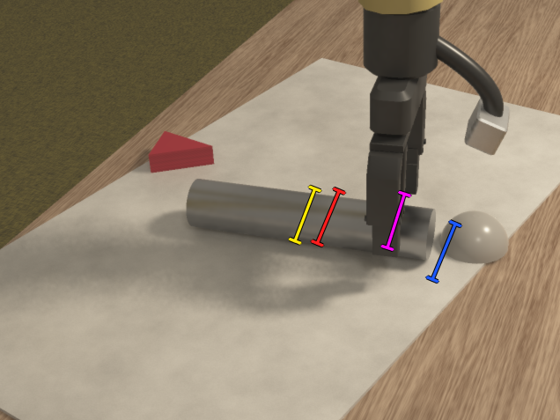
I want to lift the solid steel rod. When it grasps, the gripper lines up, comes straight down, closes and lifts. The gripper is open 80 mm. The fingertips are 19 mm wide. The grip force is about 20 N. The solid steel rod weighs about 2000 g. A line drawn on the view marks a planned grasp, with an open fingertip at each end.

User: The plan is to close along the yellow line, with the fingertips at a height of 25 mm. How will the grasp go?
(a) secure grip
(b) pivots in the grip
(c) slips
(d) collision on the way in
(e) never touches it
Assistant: c
